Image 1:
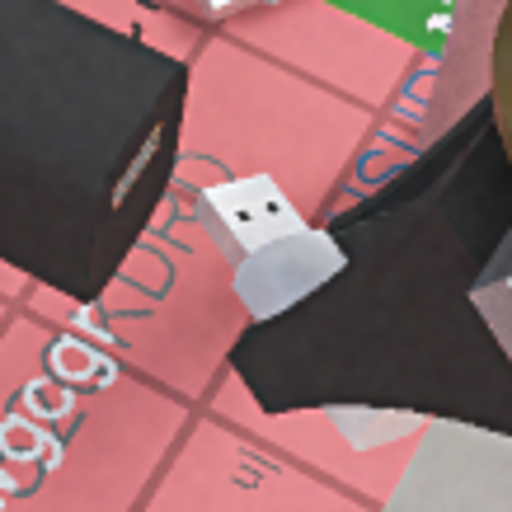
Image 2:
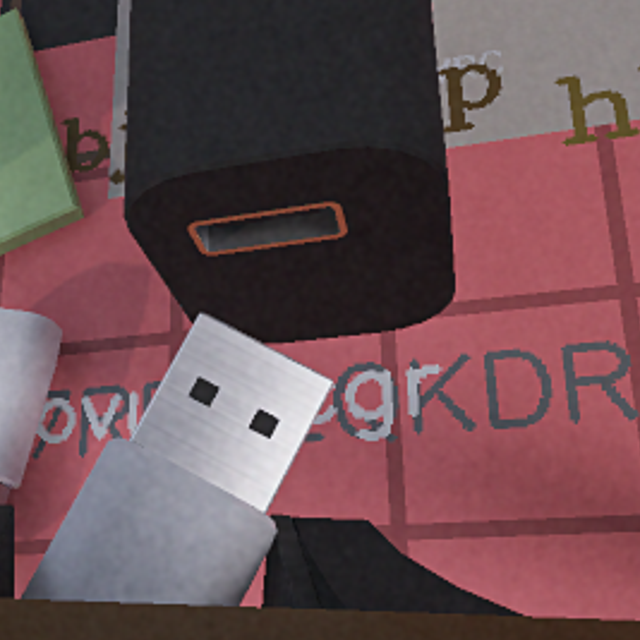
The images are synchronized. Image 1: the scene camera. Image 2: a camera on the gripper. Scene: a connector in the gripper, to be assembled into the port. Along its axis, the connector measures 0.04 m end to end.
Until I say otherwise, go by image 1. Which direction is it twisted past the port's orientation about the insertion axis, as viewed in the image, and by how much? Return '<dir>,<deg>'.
clockwise,19

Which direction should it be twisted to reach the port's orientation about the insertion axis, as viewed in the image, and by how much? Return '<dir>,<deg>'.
counterclockwise,19

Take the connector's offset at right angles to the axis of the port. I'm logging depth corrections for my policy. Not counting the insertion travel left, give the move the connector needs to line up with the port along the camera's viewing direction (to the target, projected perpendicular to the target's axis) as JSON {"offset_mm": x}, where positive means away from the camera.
{"offset_mm": 3.4}

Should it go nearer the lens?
No

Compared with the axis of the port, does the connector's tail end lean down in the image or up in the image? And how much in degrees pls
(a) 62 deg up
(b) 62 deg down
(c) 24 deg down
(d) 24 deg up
c

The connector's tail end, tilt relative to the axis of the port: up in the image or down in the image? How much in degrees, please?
24 deg down

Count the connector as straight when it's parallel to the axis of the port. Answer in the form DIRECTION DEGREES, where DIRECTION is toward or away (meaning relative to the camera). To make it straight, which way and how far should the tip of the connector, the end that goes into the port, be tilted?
toward 17

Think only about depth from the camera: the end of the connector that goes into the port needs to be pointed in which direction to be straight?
Toward the camera
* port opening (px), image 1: (136, 166)
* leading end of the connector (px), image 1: (228, 191)
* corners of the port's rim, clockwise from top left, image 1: (159, 125), (155, 145), (113, 208), (116, 188)
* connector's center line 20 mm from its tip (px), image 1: (311, 303)
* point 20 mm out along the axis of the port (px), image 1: (264, 231)
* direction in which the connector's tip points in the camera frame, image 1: [-0.49, -0.66, 0.57]
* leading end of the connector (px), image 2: (265, 351)
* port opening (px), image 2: (267, 229)
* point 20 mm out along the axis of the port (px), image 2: (272, 442)
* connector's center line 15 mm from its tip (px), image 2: (177, 515)
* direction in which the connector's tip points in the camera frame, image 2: [0.48, -0.87, 0.15]
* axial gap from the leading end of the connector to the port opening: 13.7 mm
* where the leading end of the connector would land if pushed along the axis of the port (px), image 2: (261, 204)
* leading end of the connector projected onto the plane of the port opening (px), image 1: (140, 146)

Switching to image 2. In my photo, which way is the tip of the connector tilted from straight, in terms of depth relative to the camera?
Toward the camera

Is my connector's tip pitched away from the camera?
No.

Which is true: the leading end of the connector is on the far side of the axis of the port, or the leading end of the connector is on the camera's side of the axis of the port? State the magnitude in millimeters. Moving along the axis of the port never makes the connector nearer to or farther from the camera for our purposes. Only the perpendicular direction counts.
4.3 mm to the camera's side

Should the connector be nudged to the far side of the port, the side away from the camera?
Yes
